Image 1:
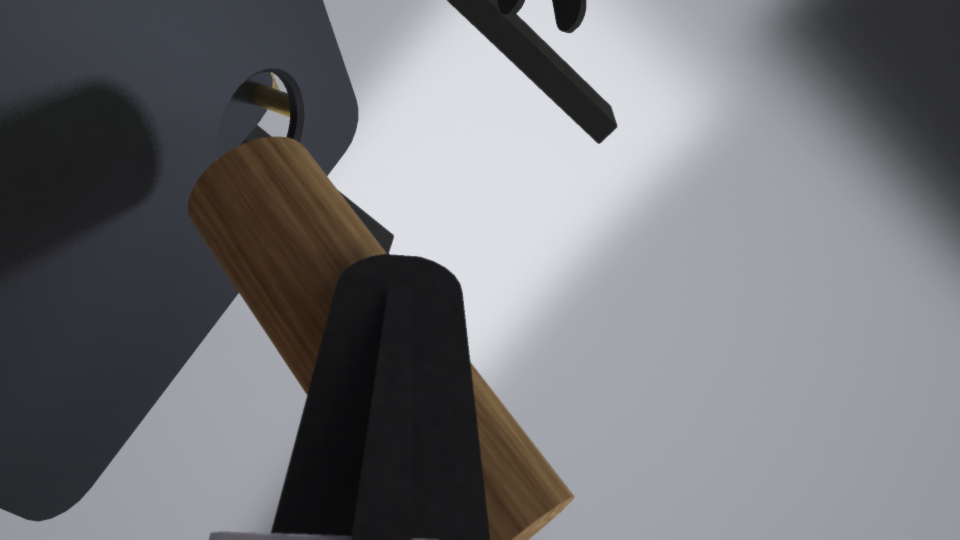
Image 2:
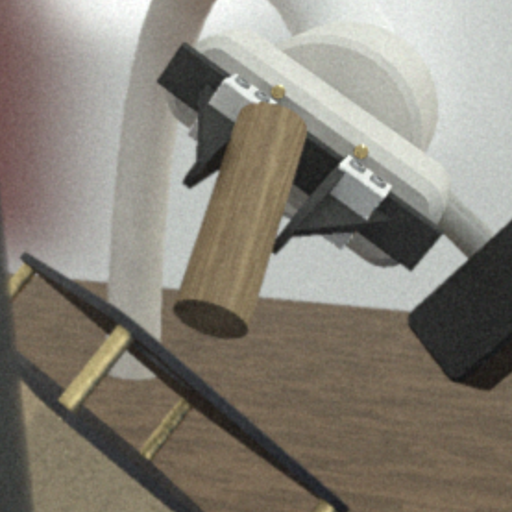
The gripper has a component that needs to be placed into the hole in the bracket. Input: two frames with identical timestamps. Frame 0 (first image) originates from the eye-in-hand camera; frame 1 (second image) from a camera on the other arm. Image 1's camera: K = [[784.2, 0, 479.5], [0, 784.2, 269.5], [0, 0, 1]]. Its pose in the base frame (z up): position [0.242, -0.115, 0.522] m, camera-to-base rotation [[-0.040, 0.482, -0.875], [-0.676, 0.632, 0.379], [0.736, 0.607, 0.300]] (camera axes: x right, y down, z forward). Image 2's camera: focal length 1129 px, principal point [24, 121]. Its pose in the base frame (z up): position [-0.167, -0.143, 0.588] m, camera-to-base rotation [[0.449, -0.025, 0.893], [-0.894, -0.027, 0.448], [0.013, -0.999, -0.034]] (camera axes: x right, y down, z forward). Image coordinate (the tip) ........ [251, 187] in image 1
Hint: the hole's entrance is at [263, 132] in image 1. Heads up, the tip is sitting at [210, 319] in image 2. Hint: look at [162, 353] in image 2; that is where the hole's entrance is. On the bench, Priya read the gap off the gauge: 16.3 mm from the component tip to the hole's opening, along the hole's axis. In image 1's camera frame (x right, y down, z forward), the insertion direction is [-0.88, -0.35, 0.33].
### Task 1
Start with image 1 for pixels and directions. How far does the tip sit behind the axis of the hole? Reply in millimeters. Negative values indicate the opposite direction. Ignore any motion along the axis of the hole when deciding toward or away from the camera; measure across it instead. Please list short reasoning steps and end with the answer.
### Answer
Image 1: tip at [251, 187], hole at [263, 132]
Image 2: tip at [210, 319], hole at [162, 353]
Let g be the gap along the axis, d the offset away from image 1's camera, and s the offset downward in image 1
s ≈ 9.5 mm
In image 1 it looks 1.0 mm out along the axis: 0.8 g + 0.6 d - 0.02 s = 1.0
In image 2 it looks 15.2 mm out along the axis: 1.0 g + 0.04 d - 0.03 s = 15.2
Solving: g = 16.3 mm, d = -19.7 mm
Answer: -19.7
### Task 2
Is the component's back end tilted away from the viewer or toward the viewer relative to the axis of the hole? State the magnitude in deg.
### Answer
5 degrees toward
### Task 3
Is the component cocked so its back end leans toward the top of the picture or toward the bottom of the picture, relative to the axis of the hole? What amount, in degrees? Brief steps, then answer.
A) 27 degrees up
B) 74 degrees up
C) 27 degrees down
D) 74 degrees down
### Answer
Tip at [251, 187]
50 mm back along its center line: [433, 439]
If it were straight, that would be at [535, 303]
The difference has a component of 162.9 px toward the bottom of the picture
At about 7.28 px/mm, that's 162.9 / 7.28 = 22.4 mm
Its back end leans asin(22.4 / 50) = 27° that way, so its tip points toward the top of the picture
Answer: C
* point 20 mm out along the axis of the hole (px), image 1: [350, 165]
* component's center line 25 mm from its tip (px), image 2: [234, 242]
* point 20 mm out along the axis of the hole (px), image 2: [211, 291]
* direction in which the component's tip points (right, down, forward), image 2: [-0.36, 0.79, -0.50]
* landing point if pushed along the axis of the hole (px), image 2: [172, 366]
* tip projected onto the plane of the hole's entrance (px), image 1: [174, 155]
